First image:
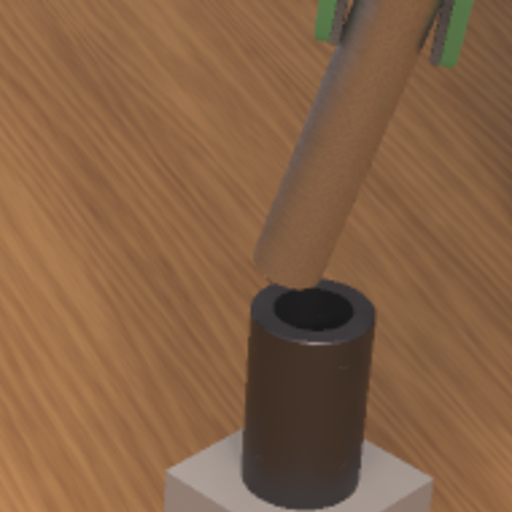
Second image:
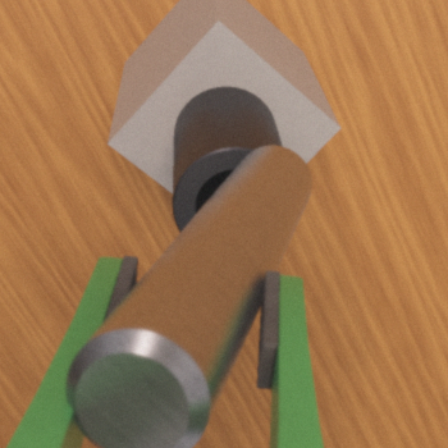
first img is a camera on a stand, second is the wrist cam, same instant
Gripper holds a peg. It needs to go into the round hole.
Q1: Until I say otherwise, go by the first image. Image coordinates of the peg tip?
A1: (285,269)
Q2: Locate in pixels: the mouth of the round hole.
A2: (313,309)
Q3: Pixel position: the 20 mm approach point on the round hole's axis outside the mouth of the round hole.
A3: (319,232)
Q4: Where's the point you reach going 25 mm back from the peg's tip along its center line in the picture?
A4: (322,181)
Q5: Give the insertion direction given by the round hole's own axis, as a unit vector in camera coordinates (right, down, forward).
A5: [-0.05, 0.76, 0.65]
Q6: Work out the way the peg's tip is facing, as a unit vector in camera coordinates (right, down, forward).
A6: [-0.30, 0.61, 0.73]
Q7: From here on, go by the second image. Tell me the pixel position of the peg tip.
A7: (275,180)
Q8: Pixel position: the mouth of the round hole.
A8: (235,206)
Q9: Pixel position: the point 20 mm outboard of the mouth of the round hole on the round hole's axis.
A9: (240,245)
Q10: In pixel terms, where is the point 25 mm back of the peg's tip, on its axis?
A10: (253,215)
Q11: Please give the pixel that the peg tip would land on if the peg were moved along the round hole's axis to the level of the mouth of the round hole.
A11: (267,149)
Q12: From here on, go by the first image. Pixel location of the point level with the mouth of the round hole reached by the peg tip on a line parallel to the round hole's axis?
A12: (280,339)
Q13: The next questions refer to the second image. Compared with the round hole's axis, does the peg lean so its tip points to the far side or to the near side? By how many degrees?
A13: 11 degrees to the far side
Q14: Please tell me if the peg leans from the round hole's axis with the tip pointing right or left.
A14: Right
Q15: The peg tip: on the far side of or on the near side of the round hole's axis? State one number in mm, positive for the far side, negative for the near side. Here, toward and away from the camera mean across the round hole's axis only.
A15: -12.6
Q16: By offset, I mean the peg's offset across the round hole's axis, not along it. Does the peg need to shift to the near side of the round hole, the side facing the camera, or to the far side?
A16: far
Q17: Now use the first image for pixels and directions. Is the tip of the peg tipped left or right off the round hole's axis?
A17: Left
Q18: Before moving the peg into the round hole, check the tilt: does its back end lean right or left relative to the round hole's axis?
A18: Right
